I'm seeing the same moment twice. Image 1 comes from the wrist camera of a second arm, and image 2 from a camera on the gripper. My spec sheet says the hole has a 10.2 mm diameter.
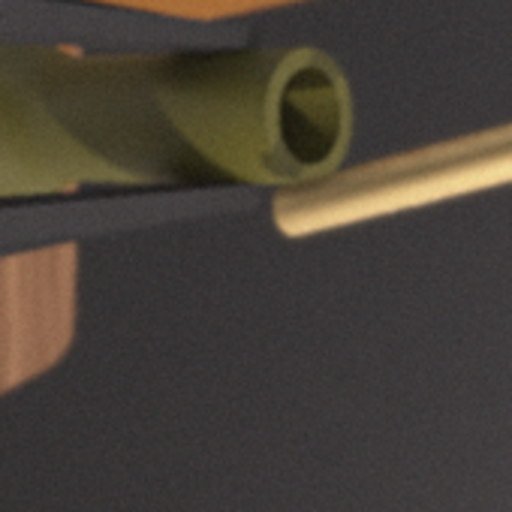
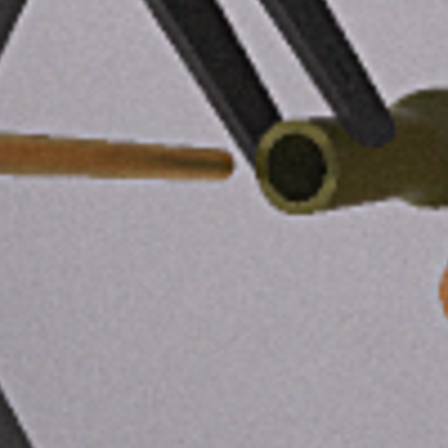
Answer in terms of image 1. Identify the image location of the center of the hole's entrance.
(310, 115)
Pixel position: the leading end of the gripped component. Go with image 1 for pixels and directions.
(289, 210)
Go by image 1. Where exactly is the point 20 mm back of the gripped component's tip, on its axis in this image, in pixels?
(471, 162)
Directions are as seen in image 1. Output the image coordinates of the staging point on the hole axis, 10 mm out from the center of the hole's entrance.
(393, 114)
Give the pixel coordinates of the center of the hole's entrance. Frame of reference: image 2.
(295, 167)
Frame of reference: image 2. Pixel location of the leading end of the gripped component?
(219, 165)
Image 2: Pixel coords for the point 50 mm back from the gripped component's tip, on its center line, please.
(68, 157)
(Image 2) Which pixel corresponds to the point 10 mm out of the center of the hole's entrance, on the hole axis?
(257, 172)
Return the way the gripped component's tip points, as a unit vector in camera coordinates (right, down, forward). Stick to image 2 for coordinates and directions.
[0.42, 0.04, 0.91]
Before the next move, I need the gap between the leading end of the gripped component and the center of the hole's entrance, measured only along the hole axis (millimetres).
2.7 mm
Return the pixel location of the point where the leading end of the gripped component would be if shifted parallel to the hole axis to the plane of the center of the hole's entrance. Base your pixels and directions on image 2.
(229, 164)
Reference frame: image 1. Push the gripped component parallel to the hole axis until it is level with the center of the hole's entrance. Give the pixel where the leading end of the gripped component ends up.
(267, 210)
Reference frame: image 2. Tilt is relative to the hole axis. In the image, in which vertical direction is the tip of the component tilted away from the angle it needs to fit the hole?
Down
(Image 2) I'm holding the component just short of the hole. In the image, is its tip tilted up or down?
Down
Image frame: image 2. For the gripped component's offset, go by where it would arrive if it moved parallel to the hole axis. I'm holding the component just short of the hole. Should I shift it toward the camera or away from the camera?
I should shift it toward the camera.
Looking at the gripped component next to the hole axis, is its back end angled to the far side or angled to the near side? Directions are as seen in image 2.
Near side
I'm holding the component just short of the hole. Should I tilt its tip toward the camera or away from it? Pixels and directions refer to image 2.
Toward the camera.
